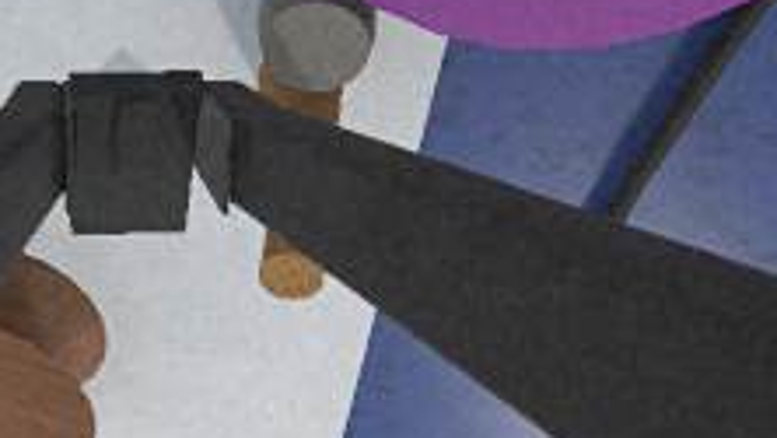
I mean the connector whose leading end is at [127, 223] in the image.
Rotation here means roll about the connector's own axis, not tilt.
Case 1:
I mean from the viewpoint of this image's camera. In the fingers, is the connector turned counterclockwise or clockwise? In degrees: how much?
Counterclockwise, 1.6°
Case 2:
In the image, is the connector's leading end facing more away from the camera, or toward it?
Away
